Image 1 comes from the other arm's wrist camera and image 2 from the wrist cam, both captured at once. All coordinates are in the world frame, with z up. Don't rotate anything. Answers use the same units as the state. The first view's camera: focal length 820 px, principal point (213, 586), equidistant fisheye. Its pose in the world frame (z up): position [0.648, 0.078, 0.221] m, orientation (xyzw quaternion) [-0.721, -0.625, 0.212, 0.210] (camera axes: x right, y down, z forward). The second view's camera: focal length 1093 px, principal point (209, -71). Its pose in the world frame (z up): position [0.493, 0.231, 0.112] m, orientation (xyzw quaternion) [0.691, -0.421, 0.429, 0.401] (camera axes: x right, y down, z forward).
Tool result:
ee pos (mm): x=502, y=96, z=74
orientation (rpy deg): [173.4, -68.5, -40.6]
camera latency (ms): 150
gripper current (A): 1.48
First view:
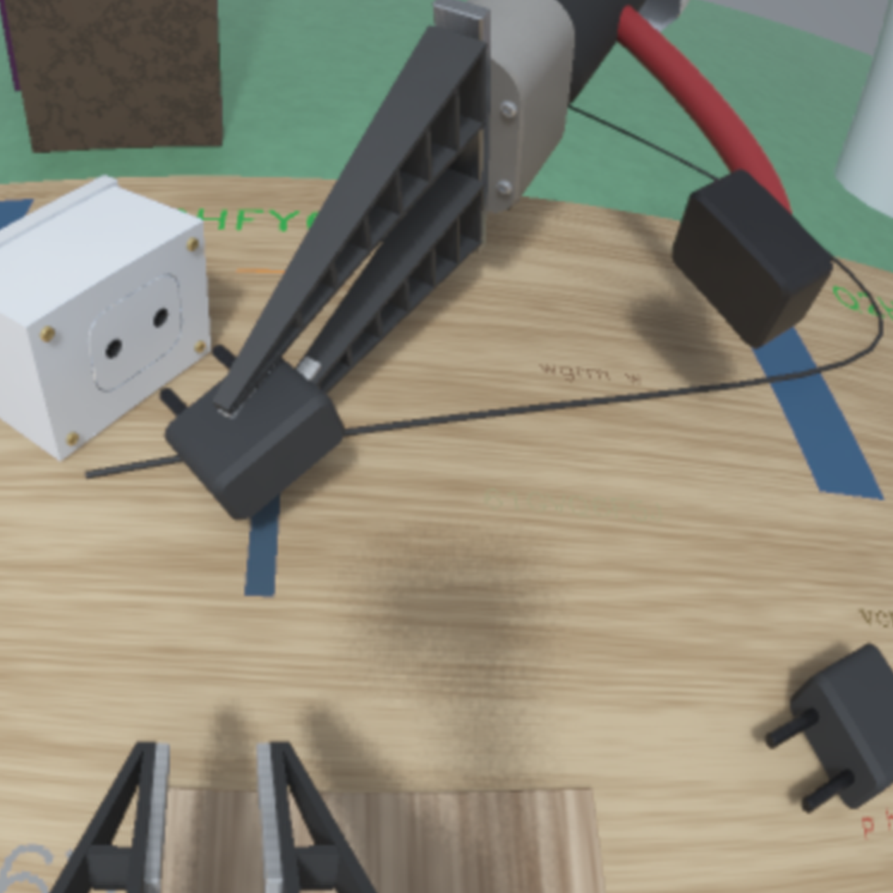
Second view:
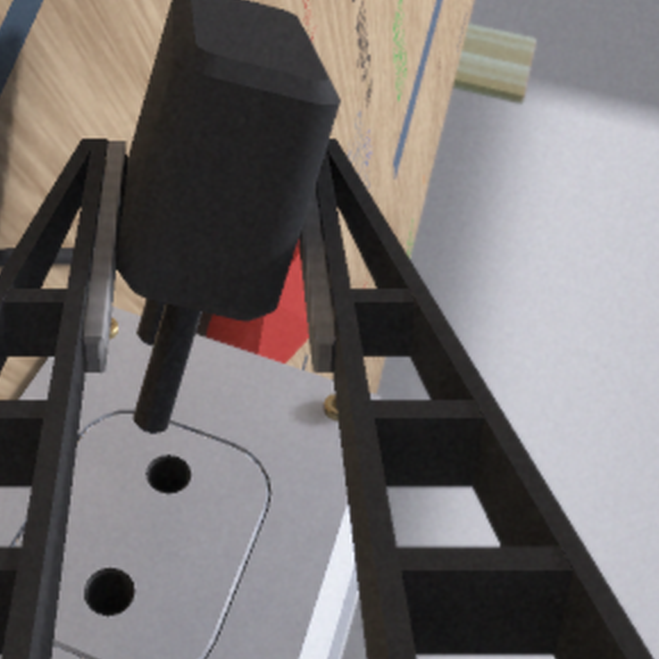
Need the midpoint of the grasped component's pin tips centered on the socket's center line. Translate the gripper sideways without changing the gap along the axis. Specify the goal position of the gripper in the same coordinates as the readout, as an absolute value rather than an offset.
x=500, y=98, z=75
